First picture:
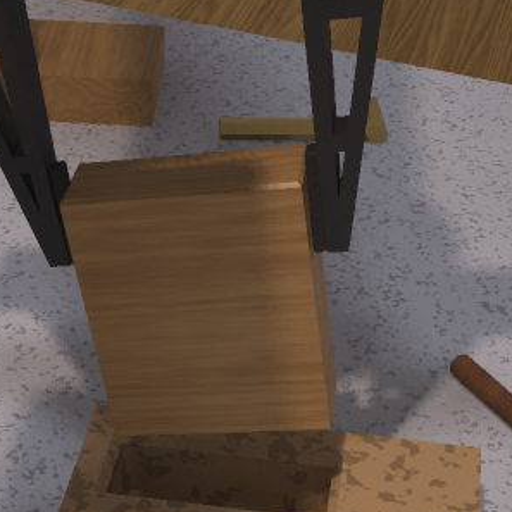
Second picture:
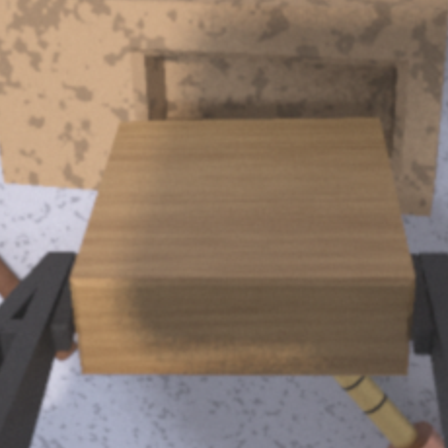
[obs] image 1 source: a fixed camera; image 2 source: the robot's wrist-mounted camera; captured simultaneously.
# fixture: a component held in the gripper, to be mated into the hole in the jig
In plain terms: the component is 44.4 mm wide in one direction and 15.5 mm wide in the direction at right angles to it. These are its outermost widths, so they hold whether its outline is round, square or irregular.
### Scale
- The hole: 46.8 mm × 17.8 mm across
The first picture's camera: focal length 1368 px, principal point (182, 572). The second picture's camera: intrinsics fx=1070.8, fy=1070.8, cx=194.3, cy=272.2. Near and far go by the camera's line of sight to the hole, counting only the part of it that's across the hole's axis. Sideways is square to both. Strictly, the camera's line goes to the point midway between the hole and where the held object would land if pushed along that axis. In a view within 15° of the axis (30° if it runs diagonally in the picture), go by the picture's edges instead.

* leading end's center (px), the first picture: (227, 412)
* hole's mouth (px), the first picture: (221, 473)
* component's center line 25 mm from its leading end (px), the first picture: (209, 309)
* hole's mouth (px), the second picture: (265, 110)
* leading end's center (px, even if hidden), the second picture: (249, 159)
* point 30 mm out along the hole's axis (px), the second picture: (229, 182)
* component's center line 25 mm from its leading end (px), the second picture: (246, 226)
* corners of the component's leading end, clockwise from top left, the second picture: (124, 123), (374, 120), (371, 194), (130, 196)
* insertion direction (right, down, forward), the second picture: [0.25, -0.51, 0.82]
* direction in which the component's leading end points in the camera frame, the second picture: [0.06, -0.51, 0.86]
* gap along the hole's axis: 13 mm
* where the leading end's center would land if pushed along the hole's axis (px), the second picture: (264, 128)
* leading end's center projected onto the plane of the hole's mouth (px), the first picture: (225, 463)
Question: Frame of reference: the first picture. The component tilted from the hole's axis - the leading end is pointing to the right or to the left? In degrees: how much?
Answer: 11° right
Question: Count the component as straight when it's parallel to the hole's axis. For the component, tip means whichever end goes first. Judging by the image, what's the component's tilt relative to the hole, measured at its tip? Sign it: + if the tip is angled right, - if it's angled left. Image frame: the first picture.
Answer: 11°
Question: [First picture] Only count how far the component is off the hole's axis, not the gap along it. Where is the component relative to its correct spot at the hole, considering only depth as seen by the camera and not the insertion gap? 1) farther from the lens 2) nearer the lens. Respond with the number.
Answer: 1
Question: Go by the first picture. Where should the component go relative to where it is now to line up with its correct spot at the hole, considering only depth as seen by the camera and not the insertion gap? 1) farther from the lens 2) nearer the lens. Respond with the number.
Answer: 2
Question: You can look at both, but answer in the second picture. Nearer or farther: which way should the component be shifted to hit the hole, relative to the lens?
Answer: Nearer
